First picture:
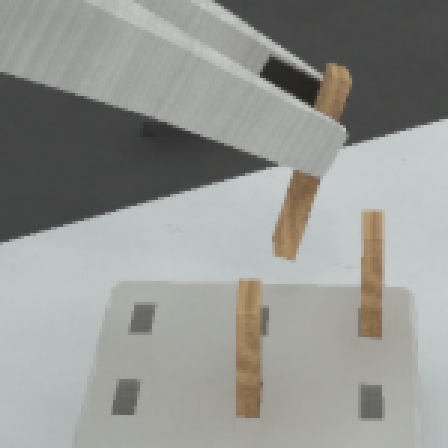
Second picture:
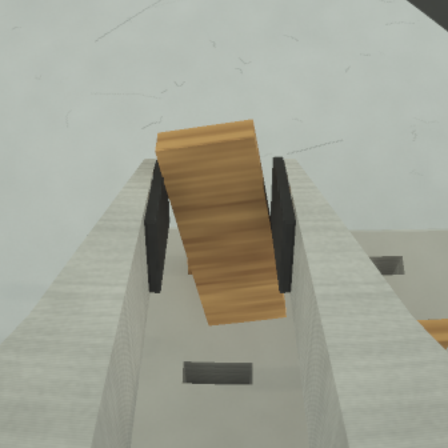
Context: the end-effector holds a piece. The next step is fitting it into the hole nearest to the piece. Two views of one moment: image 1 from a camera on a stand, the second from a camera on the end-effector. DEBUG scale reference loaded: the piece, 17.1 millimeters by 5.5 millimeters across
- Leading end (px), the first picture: [282, 249]
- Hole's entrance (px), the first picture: [257, 320]
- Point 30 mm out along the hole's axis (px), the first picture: [256, 219]
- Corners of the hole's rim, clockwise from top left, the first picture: [247, 305], [269, 305], [266, 336], [244, 335]
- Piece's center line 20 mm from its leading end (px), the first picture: [305, 177]
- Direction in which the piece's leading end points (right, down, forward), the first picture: [-0.31, 0.91, 0.27]
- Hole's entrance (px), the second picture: [217, 373]
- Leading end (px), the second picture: [247, 312]
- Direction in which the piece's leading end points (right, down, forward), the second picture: [0.18, 0.83, 0.53]
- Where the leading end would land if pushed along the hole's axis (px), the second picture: [243, 347]
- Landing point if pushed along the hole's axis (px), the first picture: [282, 331]
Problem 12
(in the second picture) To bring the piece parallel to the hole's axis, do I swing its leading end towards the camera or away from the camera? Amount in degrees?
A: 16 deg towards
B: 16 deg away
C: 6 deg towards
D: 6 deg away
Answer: B
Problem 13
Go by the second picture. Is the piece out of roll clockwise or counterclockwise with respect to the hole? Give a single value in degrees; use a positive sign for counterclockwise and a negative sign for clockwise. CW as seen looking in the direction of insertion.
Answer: 2
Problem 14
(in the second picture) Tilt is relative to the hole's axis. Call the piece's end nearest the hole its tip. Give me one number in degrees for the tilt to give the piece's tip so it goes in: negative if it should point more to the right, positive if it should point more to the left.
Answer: +12°
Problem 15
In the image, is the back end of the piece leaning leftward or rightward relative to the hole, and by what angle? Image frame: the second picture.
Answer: Leftward, 12°
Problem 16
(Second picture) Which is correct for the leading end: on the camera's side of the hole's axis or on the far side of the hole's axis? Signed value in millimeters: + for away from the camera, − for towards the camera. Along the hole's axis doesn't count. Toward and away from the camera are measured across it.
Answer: 7
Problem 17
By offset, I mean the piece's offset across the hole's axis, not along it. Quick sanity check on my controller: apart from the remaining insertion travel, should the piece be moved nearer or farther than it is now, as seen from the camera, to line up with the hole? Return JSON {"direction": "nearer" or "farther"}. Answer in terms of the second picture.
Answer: {"direction": "nearer"}
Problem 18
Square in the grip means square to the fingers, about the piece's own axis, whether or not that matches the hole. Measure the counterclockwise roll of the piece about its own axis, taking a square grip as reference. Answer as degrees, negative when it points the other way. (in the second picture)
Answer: 0
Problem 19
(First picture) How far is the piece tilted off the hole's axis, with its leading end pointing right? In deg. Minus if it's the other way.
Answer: -17
